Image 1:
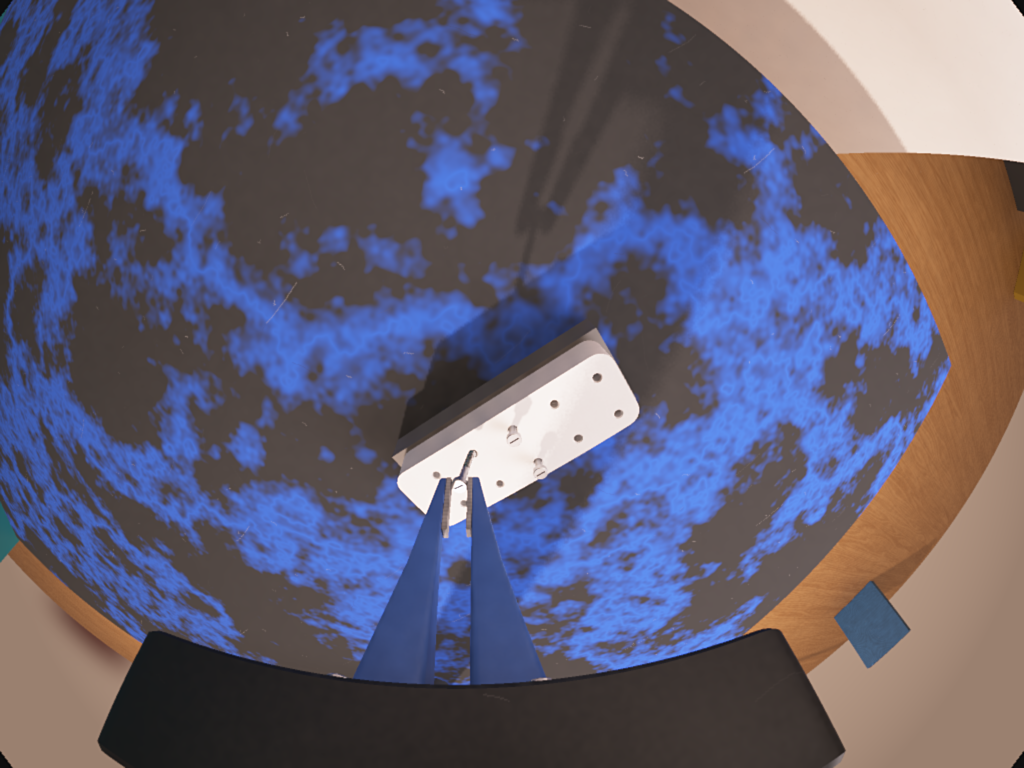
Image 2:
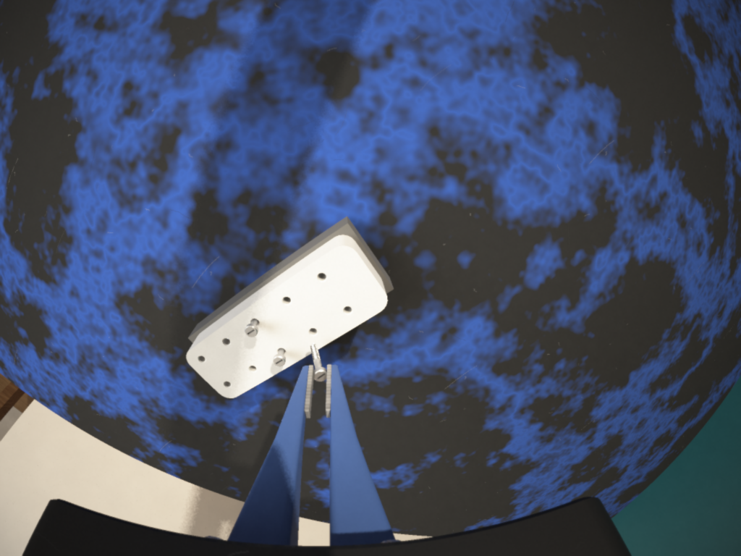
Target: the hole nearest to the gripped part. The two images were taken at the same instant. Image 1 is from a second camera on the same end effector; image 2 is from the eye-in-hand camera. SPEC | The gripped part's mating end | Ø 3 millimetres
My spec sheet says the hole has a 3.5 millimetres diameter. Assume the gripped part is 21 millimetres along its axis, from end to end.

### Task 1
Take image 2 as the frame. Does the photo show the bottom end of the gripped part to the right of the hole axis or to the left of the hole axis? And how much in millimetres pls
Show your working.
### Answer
Tip at (313, 346), hole at (313, 332)
Gap along the axis ≈ 5.4 mm
Pushed straight in, it lands at (314, 339)
Its miss has a component of 1.7 px to the right
Scale that way ≈ 2.24 px/mm
Offset = 1.7 / 2.24 = 0.8 mm
Final answer: right, 0.8 mm

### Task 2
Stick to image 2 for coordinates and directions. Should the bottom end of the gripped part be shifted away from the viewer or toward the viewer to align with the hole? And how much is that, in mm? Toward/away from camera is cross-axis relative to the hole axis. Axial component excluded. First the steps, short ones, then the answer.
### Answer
Image 2: tip at (313, 346), hole at (313, 332)
Image 1: tip at (472, 452), hole at (473, 453)
Let g be the gap along the axis, d the offset away from image 2's camera, and s the offset to the right in image 2
s ≈ 0.8 mm
In image 2 it looks 6.2 mm out along the axis: 0.52 g + 0.85 d = 6.2
In image 1 it looks -0.3 mm out along the axis: 0.55 g - 0.83 d - 0.08 s = -0.3
Solving: g = 5.5 mm, d = 3.9 mm
Final answer: toward, 3.9 mm

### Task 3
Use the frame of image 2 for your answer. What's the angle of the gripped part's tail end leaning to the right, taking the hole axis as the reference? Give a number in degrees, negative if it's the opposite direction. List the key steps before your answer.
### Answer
Tip at (313, 346)
20 mm back along its center line: (320, 374)
If it were straight, that would be at (310, 374)
The difference has a component of 9.9 px to the right
At about 2.58 px/mm, that's 9.9 / 2.58 = 3.8 mm
Its tail end leans asin(3.8 / 20) = 11° that way, so its tip points to the left
Final answer: 11
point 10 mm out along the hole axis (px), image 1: (472, 468)
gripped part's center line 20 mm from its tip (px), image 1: (459, 484)
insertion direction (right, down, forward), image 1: [-0.07, -0.40, 0.92]
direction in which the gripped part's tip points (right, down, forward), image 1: [0.12, -0.39, 0.91]
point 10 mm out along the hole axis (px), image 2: (311, 344)
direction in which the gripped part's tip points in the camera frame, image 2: [-0.26, -0.39, 0.88]
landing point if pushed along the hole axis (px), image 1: (472, 445)
